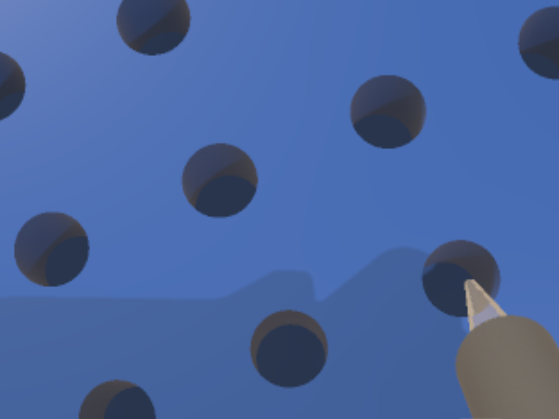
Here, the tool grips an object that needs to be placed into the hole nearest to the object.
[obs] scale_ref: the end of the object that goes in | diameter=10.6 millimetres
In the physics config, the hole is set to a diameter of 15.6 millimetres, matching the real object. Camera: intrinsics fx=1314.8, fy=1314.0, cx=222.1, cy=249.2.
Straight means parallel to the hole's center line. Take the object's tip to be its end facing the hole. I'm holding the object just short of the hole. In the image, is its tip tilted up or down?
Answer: Up
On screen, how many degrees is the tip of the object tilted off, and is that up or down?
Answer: 29°, up
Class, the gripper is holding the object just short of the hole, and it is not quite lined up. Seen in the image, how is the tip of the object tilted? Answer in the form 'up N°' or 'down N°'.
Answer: up 29°
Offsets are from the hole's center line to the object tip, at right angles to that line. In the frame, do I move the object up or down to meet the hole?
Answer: up
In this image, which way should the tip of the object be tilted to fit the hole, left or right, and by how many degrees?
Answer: Right, 3 degrees
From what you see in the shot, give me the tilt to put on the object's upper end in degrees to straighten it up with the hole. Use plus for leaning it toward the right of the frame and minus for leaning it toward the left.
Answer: -3°
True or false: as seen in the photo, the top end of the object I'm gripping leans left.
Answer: False
